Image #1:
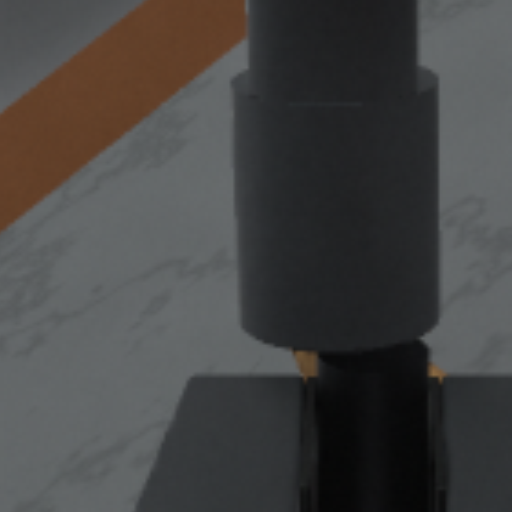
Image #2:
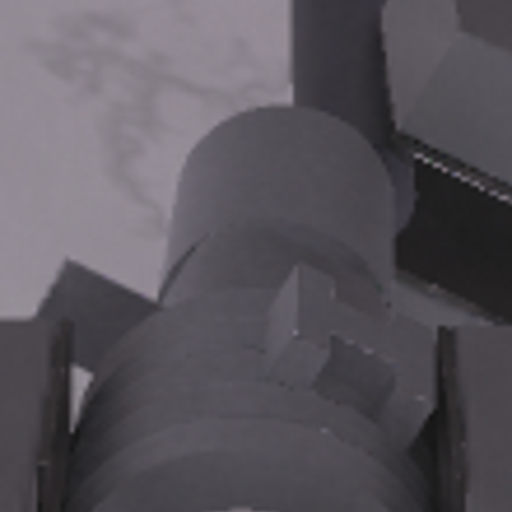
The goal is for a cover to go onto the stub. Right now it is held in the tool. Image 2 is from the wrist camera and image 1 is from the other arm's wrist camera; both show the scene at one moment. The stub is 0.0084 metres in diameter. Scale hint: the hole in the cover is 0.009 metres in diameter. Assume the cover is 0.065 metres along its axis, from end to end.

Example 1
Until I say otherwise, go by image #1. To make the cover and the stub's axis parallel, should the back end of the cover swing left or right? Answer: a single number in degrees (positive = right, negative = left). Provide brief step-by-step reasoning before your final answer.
Leading end at [339, 320]
20 mm back along its center line: [333, 59]
If it were straight, that would be at [338, 62]
The difference has a component of 4.5 px left
At about 13.86 px/mm, that's 4.5 / 13.86 = 0.3 mm
Its back end leans asin(0.3 / 20) = 1° that way, so its leading end points right
Answer: +1
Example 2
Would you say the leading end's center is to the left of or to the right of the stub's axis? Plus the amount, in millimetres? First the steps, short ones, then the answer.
Leading end at [339, 320], stub at [373, 351]
Gap along the axis ≈ 0.7 mm
Pushed straight on, it lands at [339, 329]
Its miss has a component of 33.2 px left
Scale that way ≈ 13.43 px/mm
Offset = 33.2 / 13.43 = 2.5 mm
Answer: Left, 2.5 mm
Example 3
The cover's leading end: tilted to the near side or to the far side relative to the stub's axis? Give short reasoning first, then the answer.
If it were straight, the cover would be seen about 68° from end-on
It's seen about 71° from end-on
Its back end leans 71 - 68 = 3° to the far side, so its leading end points to the near side
Answer: Near side
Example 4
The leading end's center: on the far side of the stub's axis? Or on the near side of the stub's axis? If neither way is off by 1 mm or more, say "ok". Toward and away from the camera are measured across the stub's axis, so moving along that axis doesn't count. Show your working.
Image #1: leading end at [339, 320], stub at [373, 351]
Image #2: leading end at [284, 203], stub at [355, 196]
Let g be the gap along the axis, d the offset away from image #1's camera, and s the offset to the right in image #1
s ≈ -2.5 mm
In image #1 it looks 2.3 mm out along the axis: 0.92 g + 0.38 d = 2.3
In image #2 it looks -4.9 mm across the axis (right is positive): -0.85 d + 0.53 s = -4.9
Solving: g = 0.8 mm, d = 4.2 mm
Answer: Far side
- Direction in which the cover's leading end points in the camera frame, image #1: [0.02, 0.94, 0.34]
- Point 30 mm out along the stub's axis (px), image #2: [369, 410]
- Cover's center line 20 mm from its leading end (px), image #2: [271, 338]
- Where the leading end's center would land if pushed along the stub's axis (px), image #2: [284, 199]
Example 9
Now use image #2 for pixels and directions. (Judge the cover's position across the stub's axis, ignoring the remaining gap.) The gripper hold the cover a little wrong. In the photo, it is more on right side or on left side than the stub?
Left side
